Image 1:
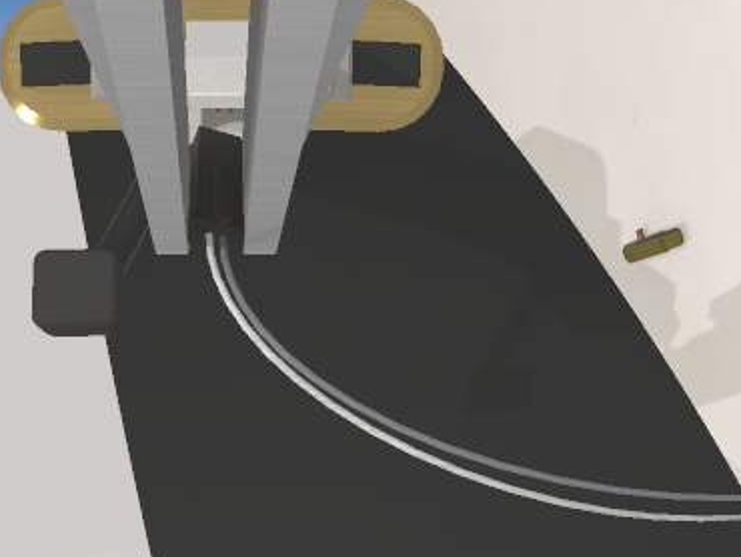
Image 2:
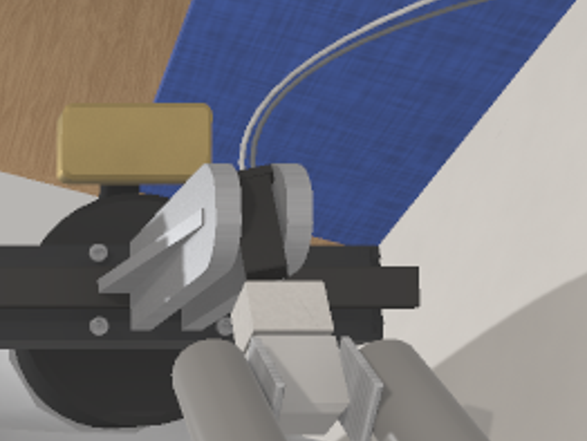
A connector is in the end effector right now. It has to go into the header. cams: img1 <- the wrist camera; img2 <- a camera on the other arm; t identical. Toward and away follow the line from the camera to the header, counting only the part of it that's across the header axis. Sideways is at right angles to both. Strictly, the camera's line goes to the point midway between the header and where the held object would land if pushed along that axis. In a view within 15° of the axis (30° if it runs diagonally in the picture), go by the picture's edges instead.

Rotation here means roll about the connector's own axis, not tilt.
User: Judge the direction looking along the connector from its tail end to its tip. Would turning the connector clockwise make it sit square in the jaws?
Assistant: No
